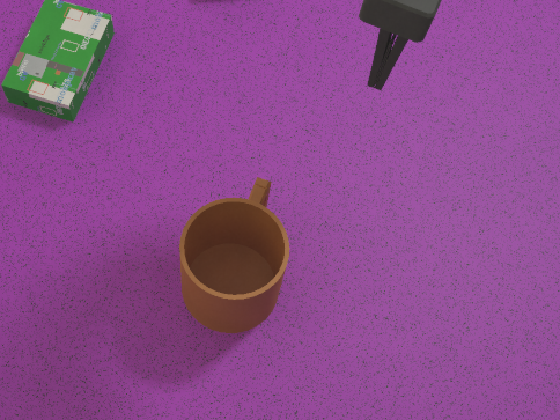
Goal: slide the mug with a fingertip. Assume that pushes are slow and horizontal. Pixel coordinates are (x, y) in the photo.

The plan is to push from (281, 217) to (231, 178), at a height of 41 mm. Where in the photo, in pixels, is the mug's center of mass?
(234, 264)

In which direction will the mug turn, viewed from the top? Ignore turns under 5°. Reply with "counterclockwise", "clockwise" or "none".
counterclockwise
